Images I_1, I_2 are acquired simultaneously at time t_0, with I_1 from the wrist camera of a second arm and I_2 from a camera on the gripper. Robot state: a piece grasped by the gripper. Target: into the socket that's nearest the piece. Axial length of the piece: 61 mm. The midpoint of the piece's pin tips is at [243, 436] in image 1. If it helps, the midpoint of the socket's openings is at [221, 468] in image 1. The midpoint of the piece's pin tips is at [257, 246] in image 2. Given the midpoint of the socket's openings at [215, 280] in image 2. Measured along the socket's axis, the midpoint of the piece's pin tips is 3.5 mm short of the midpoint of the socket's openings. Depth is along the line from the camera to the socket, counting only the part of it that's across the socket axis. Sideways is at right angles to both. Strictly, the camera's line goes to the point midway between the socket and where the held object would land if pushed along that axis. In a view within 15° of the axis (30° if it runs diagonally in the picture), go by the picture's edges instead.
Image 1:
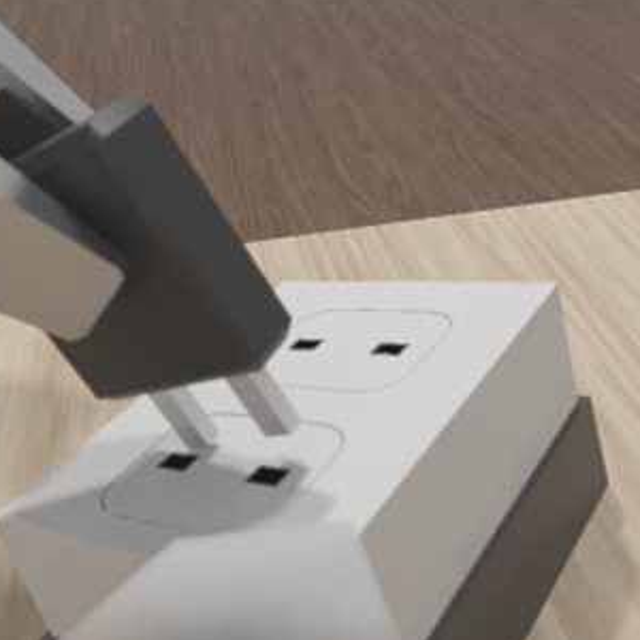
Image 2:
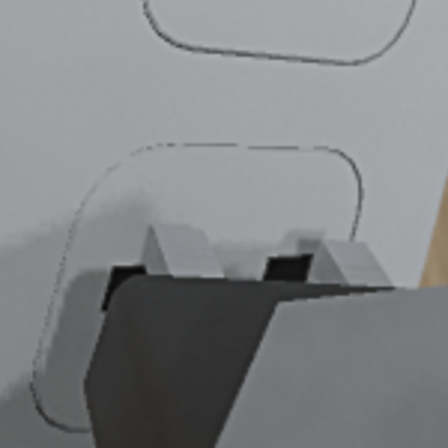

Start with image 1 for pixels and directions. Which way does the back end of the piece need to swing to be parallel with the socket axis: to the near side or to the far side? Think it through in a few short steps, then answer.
If it were straight, the piece would be seen about 61° from end-on
It's seen about 67° from end-on
Its back end leans 67 - 61 = 6° to the far side, so its tip points to the near side
So: Near side

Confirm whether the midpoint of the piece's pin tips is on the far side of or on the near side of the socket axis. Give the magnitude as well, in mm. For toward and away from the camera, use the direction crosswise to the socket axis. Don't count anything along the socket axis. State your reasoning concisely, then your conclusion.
Image 1: tip at [243, 436], socket at [221, 468]
Image 2: tip at [257, 246], socket at [215, 280]
Let g be the gap along the axis, d the offset away from image 1's camera, and s the offset to the right in image 1
s ≈ 5.8 mm
In image 1 it looks 4.0 mm out along the axis: 0.87 g + 0.5 d - 0.01 s = 4.0
In image 2 it looks 1.4 mm out along the axis: 0.68 g - 0.73 d + 0.08 s = 1.4
Solving: g = 3.5 mm, d = 2.0 mm
So: Far side, 2.0 mm

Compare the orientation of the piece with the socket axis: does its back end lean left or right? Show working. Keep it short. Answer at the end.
Tip at [243, 436]
50 mm back along its center line: [78, 209]
If it were straight, that would be at [150, 179]
The difference has a component of 78.3 px left
At about 6.23 px/mm, that's 78.3 / 6.23 = 12.6 mm
Its back end leans asin(12.6 / 50) = 15° that way, so its tip points right
So: Left

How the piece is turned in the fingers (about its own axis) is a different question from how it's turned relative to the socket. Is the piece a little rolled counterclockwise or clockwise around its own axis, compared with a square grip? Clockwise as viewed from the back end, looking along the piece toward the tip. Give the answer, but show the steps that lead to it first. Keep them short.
Across its tip, its midline runs from [237, 443] to [249, 429]
Square in the fingers, that would run from [241, 442] to [245, 430]
So it's rolled about 28° clockwise
So: Clockwise
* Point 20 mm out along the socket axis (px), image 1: [185, 375]
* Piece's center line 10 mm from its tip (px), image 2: [283, 297]
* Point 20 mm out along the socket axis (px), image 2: [307, 367]
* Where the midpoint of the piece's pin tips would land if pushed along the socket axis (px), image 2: [243, 234]
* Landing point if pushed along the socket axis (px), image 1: [249, 451]

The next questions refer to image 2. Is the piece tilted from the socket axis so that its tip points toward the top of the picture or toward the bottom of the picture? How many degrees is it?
Up, 14°

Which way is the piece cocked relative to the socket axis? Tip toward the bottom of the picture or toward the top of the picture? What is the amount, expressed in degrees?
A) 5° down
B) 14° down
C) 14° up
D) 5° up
C
